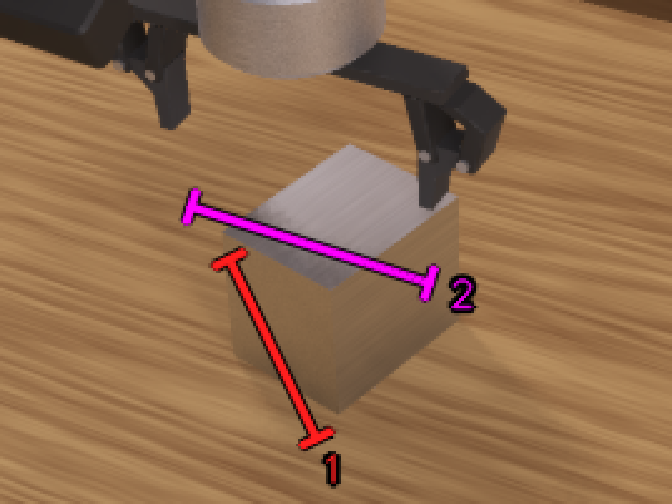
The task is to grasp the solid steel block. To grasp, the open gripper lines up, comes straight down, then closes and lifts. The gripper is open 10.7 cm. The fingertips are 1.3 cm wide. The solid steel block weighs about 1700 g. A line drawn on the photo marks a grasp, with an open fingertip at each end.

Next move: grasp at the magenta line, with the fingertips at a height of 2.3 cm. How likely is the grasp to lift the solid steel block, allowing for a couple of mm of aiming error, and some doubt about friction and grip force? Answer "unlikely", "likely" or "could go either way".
unlikely
